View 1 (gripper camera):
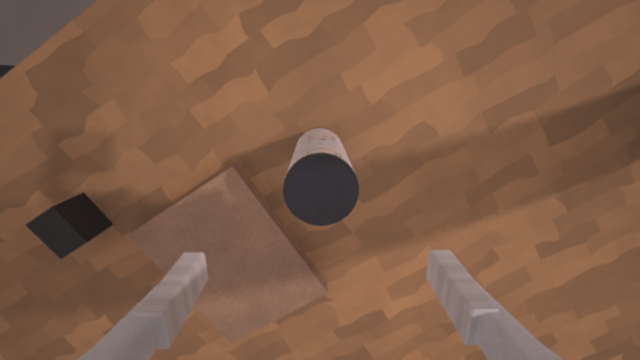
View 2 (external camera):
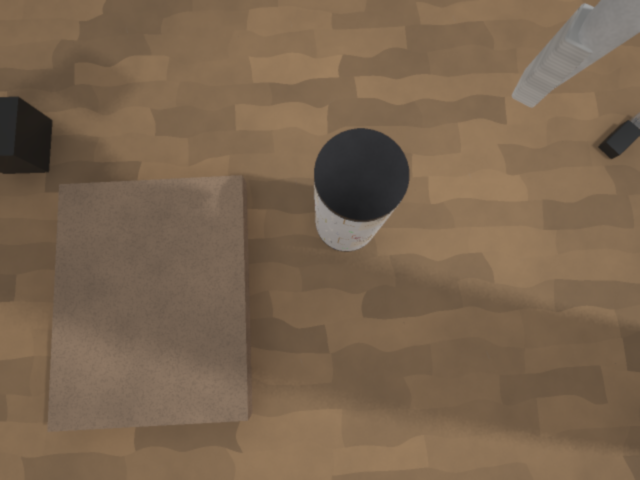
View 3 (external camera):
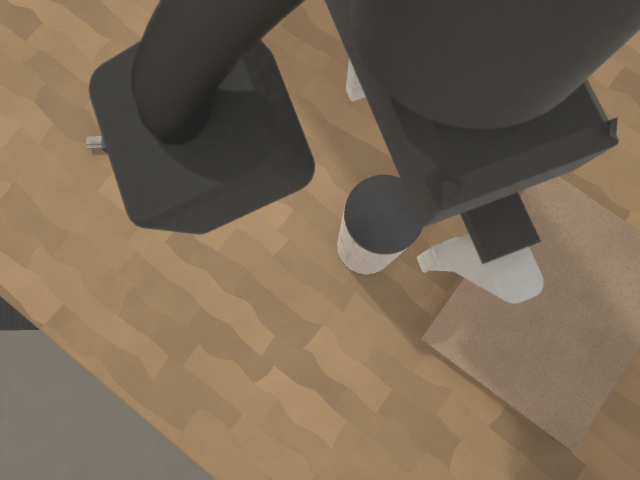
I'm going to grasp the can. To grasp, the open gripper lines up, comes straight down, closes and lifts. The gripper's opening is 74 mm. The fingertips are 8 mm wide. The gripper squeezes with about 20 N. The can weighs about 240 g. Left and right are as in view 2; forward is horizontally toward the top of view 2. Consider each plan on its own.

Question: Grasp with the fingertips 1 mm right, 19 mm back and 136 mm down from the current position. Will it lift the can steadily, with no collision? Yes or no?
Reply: Yes

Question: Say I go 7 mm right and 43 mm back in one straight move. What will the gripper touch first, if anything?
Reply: Nothing

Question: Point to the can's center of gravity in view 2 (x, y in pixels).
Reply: [352, 203]
